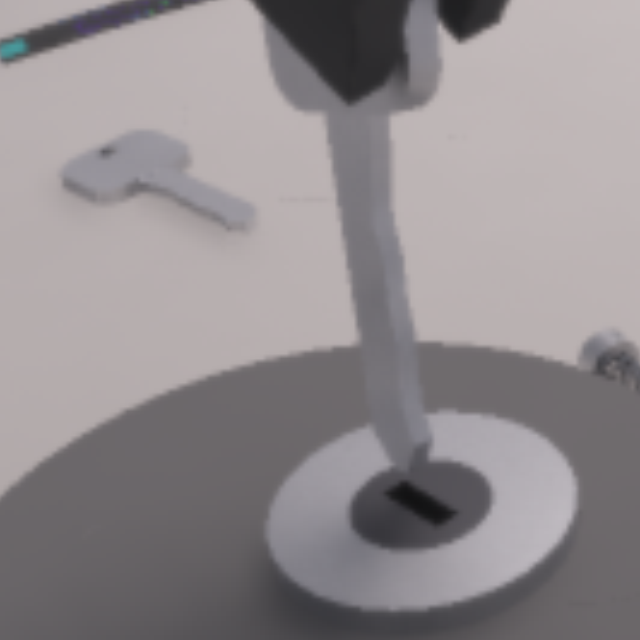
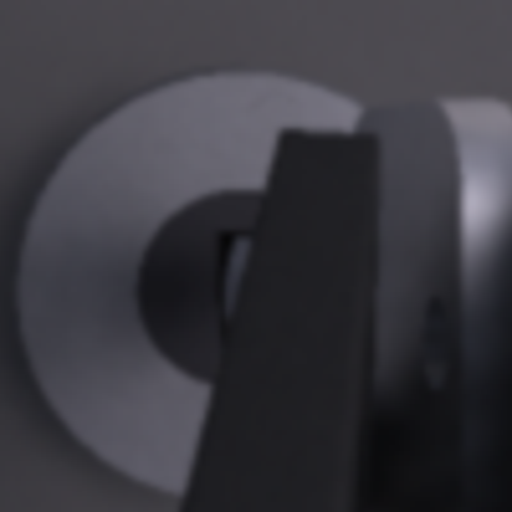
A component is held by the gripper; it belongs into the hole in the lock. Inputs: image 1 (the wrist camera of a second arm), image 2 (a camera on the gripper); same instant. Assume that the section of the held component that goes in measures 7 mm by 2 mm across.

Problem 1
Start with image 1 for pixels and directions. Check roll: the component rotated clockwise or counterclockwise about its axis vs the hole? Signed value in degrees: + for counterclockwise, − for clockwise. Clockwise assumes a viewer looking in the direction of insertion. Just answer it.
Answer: -3
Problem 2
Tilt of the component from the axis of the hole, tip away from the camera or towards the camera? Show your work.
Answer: If it were straight, the component would be seen about 53° from end-on
It's seen about 69° from end-on
Its back end leans 69 - 53 = 16° away from the camera, so its tip points towards the camera
Answer: towards
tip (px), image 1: (410, 467)
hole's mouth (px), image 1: (420, 503)
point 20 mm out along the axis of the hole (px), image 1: (387, 315)
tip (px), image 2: (241, 295)
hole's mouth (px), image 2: (239, 288)
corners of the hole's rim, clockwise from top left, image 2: (217, 230), (259, 229), (260, 346), (219, 348)
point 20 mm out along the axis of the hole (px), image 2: (251, 382)
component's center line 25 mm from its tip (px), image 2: (338, 315)
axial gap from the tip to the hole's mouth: 3.8 mm
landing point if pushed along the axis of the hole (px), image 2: (239, 279)
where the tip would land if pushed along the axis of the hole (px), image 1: (416, 500)
